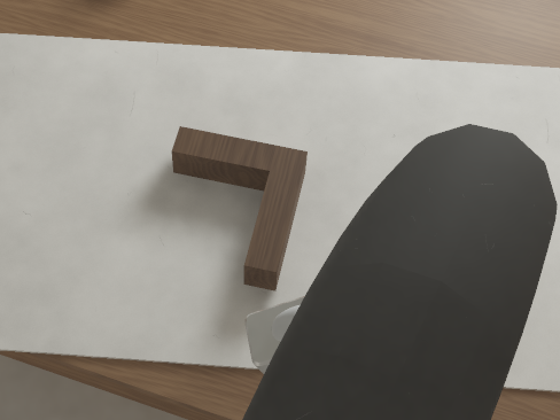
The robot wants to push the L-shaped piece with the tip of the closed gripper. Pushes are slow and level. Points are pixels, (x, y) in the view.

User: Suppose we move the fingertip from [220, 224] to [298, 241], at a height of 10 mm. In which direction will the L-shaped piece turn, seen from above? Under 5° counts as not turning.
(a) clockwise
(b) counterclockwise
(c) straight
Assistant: b
